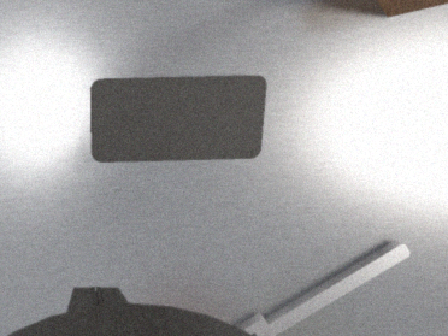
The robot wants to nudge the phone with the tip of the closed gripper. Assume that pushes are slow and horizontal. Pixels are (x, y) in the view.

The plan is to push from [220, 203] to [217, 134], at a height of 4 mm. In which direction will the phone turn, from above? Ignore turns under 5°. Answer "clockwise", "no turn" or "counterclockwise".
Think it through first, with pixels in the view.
In the view, it goes mostly up.
The center of mass is at [176, 119].
The push's line passes right of the center of mass.
Pushing up, right of the center of mass, turns it counterclockwise.
Answer: counterclockwise
